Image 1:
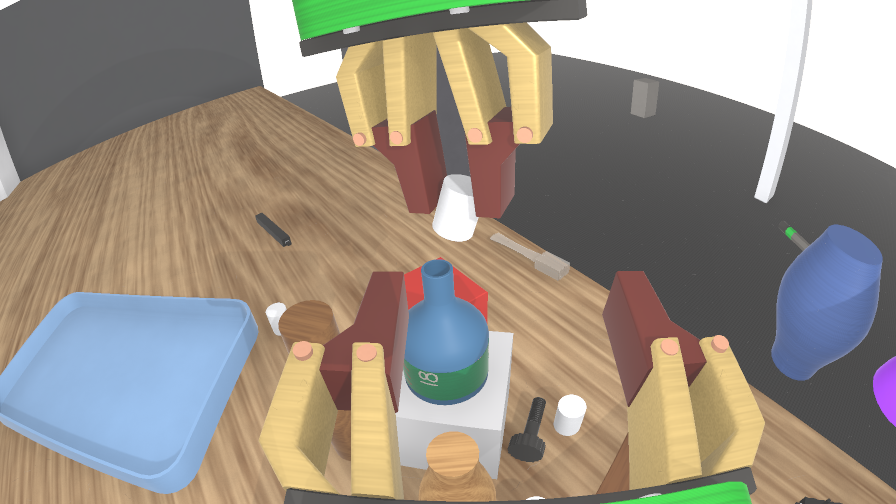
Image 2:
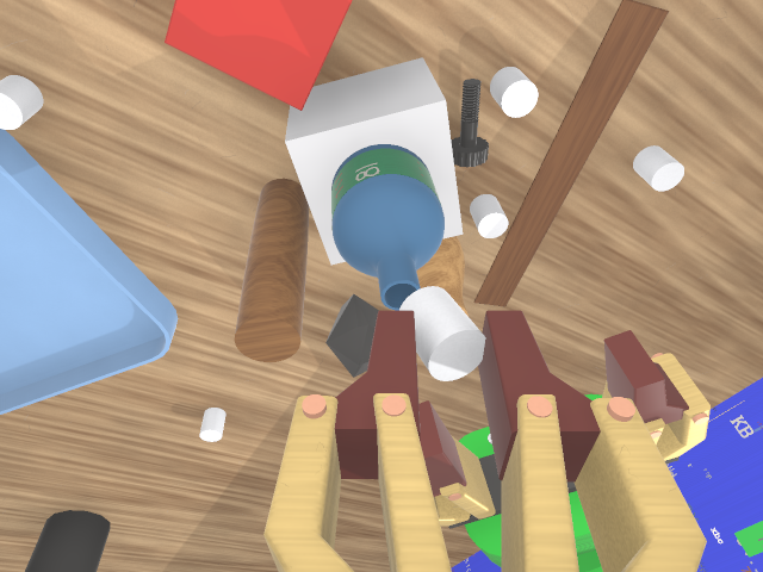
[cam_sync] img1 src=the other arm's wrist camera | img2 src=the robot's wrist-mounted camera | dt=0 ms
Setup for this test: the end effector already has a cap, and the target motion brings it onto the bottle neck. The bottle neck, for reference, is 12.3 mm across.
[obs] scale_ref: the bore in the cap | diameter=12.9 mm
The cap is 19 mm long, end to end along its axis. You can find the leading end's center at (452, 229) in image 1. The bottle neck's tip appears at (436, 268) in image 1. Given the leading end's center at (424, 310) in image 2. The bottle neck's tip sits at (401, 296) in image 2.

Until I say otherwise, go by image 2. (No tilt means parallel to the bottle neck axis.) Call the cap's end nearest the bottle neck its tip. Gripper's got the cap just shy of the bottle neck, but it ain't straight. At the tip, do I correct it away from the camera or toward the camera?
Toward

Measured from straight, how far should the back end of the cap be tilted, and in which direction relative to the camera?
3°, away from the camera

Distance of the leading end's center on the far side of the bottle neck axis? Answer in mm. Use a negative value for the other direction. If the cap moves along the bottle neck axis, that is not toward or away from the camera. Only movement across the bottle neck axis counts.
-6.3

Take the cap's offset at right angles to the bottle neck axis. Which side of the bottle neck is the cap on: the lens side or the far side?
the lens side

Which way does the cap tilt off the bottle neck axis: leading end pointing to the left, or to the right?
Left

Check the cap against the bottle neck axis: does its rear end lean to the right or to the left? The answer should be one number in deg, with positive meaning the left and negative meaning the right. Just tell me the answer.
-16

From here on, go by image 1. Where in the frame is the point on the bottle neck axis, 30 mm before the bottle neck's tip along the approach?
(430, 199)

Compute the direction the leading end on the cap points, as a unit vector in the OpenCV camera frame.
[-0.23, 0.79, 0.57]

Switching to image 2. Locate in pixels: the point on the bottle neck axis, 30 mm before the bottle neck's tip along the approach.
(415, 374)

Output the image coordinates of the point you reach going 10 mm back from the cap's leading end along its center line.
(440, 332)

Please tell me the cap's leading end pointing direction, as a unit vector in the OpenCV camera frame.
[-0.35, -0.53, 0.77]

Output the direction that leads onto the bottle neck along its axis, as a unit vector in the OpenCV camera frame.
[-0.08, -0.65, 0.75]

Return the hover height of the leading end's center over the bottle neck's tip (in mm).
14.2

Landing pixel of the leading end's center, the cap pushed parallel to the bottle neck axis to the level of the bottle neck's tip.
(416, 276)

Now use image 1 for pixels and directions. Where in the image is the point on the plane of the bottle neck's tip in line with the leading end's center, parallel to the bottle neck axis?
(454, 260)

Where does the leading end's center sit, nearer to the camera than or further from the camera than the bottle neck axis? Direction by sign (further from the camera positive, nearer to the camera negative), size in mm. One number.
4.6

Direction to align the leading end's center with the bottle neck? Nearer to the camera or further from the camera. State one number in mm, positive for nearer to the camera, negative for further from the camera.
4.6
